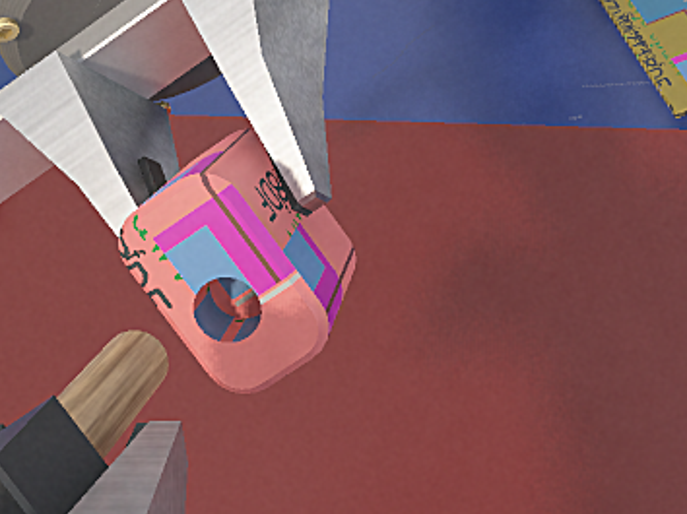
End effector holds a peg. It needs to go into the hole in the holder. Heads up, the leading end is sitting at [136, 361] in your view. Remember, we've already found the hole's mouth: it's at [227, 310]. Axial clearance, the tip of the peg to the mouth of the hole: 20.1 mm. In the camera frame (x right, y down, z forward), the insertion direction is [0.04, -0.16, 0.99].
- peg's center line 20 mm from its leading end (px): [75, 433]
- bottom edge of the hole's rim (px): [228, 342]
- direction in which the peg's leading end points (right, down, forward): [0.04, -0.13, 0.99]
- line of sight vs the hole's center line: 26°
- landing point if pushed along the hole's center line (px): [181, 303]

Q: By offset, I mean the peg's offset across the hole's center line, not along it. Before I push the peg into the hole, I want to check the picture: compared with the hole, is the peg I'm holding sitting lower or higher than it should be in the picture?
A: higher

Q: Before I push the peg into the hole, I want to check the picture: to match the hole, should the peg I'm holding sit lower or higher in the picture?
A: lower

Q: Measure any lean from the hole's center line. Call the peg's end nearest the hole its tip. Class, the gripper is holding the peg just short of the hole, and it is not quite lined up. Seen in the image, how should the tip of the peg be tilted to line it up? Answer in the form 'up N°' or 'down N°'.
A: up 2°

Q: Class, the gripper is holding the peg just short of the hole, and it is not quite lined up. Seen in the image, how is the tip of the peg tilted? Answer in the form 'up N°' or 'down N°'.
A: down 2°
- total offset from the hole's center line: 7.0 mm
